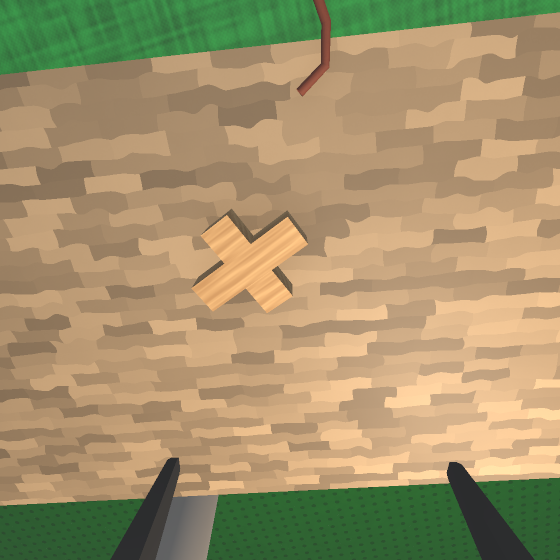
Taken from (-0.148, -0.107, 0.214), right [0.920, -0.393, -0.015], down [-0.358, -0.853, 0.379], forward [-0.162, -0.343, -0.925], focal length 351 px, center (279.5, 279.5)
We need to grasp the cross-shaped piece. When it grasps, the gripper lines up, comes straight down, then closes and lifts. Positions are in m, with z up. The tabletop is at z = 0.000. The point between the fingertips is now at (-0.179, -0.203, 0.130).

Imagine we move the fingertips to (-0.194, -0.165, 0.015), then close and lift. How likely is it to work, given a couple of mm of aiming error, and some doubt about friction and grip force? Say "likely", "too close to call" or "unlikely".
likely
